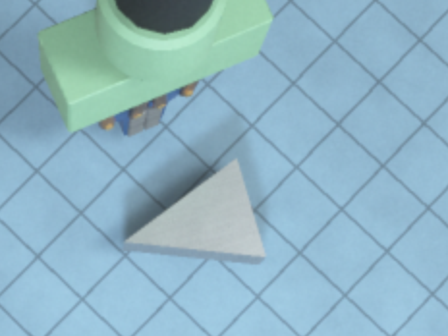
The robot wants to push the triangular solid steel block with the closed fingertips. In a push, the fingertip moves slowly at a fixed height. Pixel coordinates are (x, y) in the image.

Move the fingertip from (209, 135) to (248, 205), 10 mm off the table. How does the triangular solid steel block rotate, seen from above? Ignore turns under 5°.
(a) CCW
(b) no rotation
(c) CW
c
